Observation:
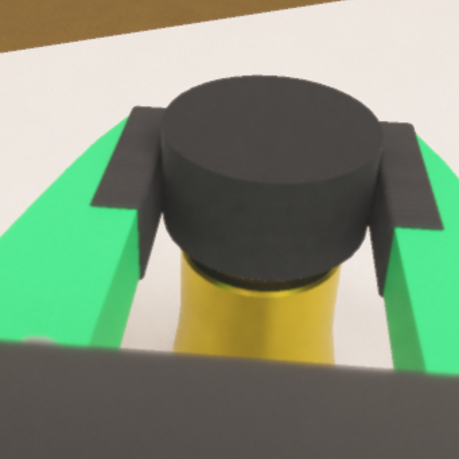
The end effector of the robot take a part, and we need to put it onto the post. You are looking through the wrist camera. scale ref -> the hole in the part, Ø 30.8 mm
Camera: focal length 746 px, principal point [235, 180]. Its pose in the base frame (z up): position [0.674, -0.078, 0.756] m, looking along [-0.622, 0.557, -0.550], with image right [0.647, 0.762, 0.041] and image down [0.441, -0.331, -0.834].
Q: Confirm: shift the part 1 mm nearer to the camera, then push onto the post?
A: Yes. It's already straight, so go ahead.
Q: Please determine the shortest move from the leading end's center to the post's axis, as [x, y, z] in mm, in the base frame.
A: [0.4, -0.6, 0.0]
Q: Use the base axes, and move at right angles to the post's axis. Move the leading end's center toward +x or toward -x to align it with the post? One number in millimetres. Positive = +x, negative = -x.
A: 0
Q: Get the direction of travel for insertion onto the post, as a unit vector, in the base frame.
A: [0.00, 0.00, -1.00]
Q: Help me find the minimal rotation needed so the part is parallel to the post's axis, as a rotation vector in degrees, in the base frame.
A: [0, 0, 0]
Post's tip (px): [262, 239]
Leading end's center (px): [265, 214]
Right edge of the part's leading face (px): [367, 222]
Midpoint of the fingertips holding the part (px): [269, 147]
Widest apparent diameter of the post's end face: 157 px
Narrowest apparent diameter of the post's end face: 96 px
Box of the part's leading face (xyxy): [163, 160, 366, 281]
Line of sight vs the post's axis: 52.2°
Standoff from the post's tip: 5 mm
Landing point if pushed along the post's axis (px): [263, 237]
